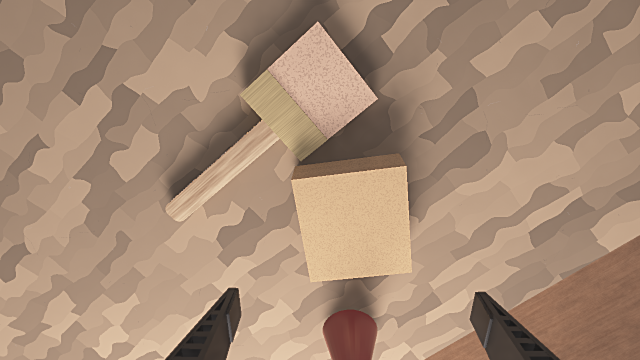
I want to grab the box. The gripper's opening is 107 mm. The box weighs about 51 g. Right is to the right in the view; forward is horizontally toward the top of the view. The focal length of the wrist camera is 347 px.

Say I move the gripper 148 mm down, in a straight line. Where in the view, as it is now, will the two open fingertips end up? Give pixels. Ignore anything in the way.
[282, 179] and [407, 180]

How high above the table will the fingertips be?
-20 mm

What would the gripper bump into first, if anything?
The table
